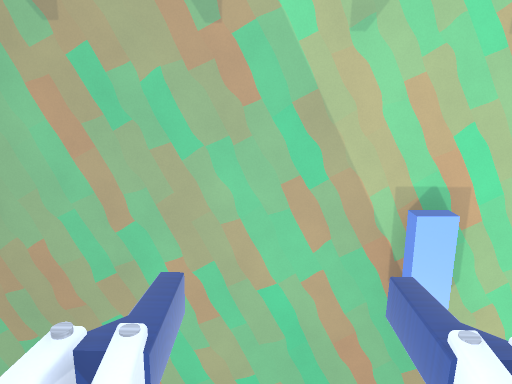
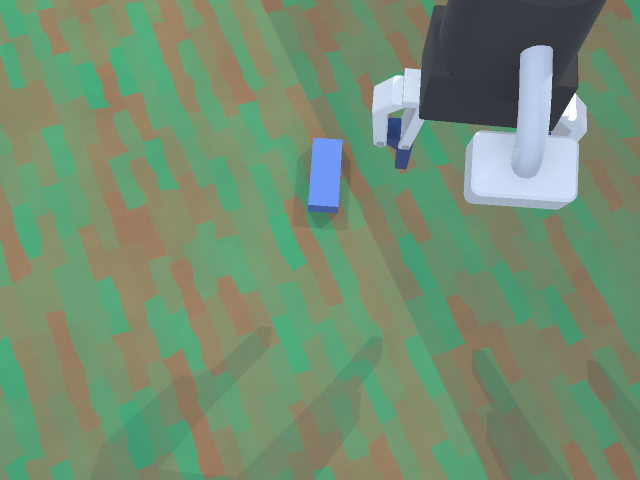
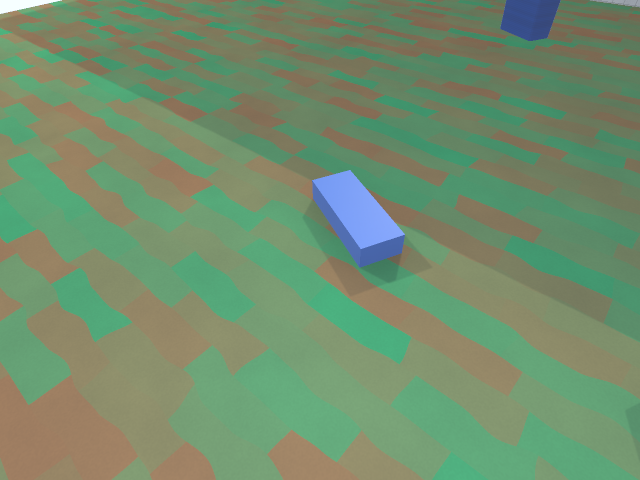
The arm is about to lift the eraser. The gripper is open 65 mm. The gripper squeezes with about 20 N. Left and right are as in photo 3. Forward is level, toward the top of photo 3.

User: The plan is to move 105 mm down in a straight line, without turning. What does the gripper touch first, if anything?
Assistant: The table
